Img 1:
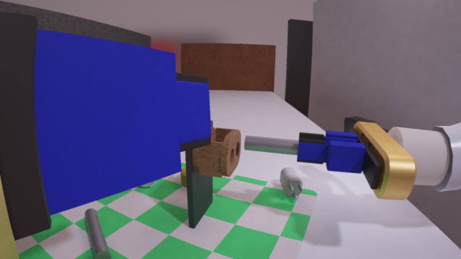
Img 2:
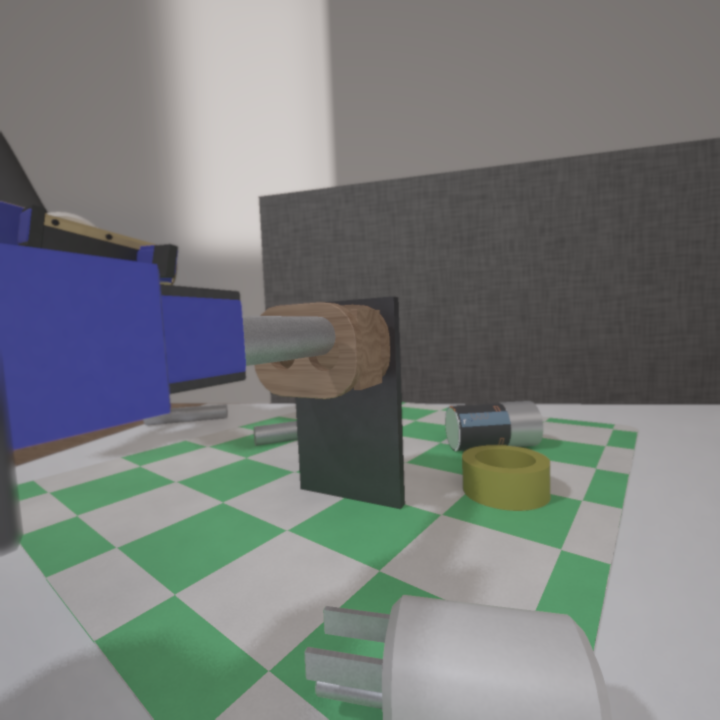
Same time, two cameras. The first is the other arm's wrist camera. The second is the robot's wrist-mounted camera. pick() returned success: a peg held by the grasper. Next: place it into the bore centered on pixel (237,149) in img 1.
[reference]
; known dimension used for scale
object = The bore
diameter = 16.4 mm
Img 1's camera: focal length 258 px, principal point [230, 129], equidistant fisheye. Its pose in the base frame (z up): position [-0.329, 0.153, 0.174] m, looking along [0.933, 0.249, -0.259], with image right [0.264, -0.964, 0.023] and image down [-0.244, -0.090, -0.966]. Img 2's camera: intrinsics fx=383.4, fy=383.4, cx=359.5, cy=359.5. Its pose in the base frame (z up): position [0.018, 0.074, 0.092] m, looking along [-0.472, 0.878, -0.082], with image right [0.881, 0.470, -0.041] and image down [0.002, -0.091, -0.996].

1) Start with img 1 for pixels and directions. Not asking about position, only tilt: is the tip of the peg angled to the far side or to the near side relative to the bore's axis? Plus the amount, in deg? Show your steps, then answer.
If it were straight, the peg would be seen about 79° from end-on
It's seen about 79° from end-on
Its tail end leans 79 - 79 = 0°
Answer: 0°
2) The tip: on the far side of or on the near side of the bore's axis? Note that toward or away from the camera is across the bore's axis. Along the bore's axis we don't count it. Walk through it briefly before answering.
Img 1: tip at [245, 142], bore at [237, 149]
Img 2: tip at [318, 336], bore at [322, 352]
Let g be the gap along the axis, d the offset away from img 1's camera, and s the offset downward in img 1
s ≈ -8.0 mm
In img 1 it looks 7.9 mm out along the axis: 0.98 g + 0.21 d = 7.9
In img 2 it looks 0.7 mm out along the axis: 0.56 g - 0.75 d + 0.35 s = 0.7
Solving: g = 7.8 mm, d = 1.2 mm
Answer: far side
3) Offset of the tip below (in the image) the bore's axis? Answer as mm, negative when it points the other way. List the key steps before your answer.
Tip at [245, 142], bore at [237, 149]
Gap along the axis ≈ 7.8 mm
Pushed straight in, it lands at [238, 141]
Its miss has a component of 7.4 px toward the top of the picture
Scale that way ≈ 0.93 px/mm
Offset = 7.4 / 0.93 = 8.0 mm
Answer: -8.0
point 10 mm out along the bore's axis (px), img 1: [246, 150]
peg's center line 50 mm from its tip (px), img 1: [292, 147]
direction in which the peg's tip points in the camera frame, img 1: [-0.96, -0.09, 0.25]
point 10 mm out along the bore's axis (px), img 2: [309, 354]
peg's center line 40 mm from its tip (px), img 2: [247, 340]
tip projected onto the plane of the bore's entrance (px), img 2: [329, 335]
